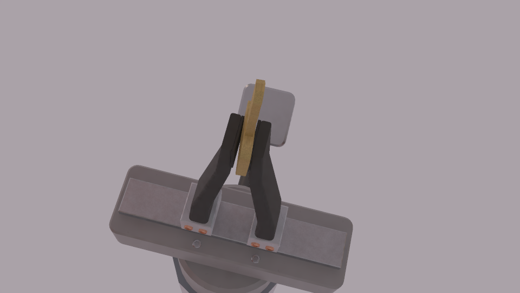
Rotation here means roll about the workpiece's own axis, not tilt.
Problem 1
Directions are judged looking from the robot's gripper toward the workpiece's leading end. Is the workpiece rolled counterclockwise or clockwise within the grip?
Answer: clockwise
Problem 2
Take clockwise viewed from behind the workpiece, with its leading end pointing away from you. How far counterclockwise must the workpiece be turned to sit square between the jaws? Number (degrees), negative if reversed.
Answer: 6
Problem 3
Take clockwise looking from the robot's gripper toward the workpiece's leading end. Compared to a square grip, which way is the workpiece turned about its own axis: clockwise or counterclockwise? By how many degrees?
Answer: 6° clockwise
